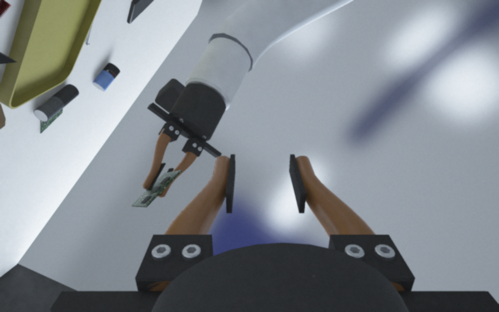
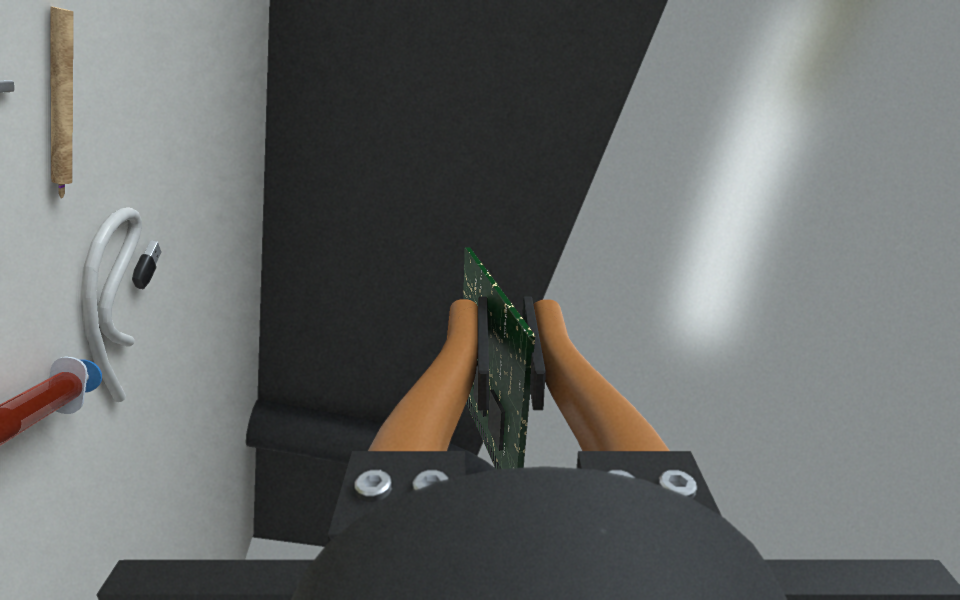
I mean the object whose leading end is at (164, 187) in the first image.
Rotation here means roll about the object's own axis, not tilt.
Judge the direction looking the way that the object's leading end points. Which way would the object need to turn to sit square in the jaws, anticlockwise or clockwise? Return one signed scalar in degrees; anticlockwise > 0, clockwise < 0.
-16

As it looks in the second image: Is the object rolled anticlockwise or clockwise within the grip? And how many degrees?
anticlockwise, 16 degrees

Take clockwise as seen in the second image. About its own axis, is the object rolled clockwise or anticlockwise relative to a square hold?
anticlockwise
